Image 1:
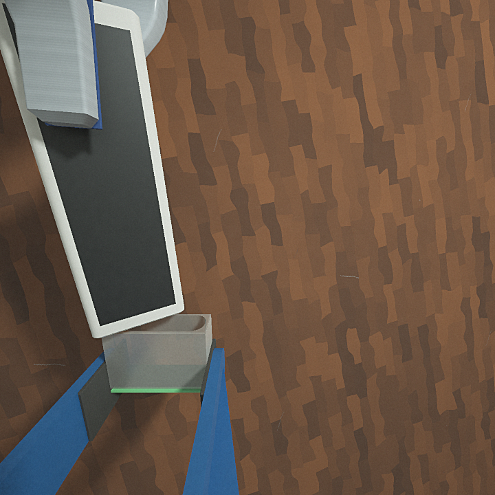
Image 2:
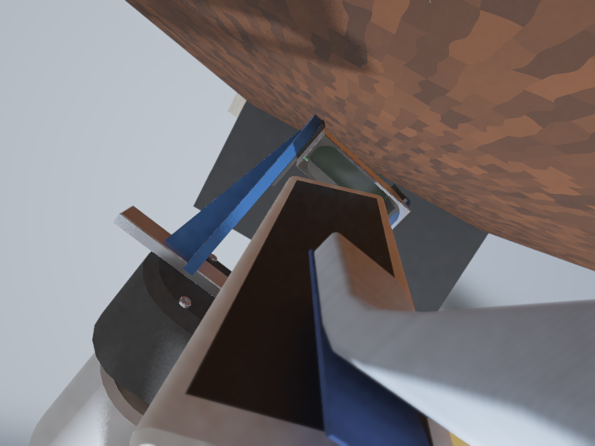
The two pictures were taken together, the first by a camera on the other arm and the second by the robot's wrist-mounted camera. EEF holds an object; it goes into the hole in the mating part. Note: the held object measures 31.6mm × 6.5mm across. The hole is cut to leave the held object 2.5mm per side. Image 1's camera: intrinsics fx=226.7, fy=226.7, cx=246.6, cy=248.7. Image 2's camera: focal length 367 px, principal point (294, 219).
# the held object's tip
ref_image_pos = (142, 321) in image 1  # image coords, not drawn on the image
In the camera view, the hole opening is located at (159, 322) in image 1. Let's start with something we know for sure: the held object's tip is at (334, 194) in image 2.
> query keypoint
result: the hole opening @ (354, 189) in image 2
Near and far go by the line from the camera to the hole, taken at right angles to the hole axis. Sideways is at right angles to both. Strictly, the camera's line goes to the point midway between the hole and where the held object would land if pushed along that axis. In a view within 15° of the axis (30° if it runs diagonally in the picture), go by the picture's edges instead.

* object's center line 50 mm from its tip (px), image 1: (110, 184)
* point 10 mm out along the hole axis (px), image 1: (157, 299)
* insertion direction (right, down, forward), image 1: [0.00, 0.97, 0.24]
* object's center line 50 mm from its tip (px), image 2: (325, 267)
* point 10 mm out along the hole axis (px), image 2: (357, 197)
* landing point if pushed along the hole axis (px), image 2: (334, 191)
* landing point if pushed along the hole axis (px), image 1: (143, 329)
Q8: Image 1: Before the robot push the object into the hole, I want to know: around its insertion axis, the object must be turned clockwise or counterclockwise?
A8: Clockwise
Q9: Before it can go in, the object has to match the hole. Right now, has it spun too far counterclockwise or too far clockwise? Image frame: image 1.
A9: counterclockwise
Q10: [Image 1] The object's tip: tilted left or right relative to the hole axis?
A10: right
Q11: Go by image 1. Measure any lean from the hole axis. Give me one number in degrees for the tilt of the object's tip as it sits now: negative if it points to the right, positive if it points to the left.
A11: -4°
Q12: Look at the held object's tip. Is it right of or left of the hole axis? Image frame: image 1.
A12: left
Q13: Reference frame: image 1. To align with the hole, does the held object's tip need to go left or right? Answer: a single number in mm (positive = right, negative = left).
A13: 6.1
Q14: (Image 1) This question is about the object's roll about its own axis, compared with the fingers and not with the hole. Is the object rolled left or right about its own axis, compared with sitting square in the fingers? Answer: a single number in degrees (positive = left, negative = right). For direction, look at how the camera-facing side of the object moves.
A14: -29
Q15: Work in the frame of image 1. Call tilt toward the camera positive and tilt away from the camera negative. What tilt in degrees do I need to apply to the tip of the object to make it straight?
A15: +3°
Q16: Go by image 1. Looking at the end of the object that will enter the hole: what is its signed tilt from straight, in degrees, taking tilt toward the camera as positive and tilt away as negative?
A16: -3°
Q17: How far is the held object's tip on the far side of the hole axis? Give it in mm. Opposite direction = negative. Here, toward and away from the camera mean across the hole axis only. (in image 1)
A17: -2.6
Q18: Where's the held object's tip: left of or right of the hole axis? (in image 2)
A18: left
